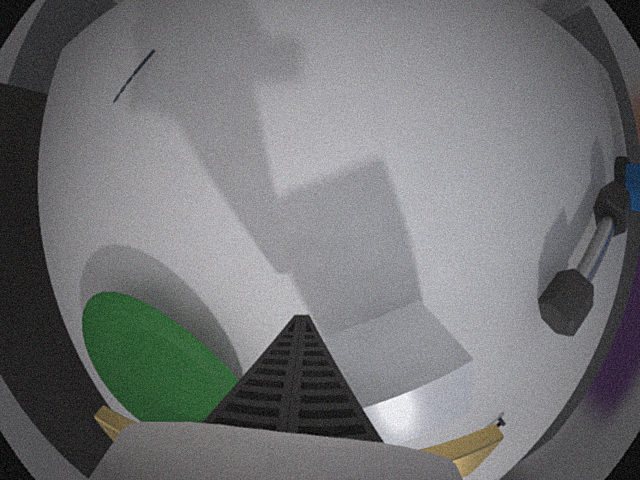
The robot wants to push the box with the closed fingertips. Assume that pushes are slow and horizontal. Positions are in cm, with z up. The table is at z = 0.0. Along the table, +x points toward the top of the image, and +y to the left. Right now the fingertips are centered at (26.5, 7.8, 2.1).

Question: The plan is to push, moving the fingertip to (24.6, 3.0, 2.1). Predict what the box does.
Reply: It slides, and turns clockwise by about 20° (seen from above).
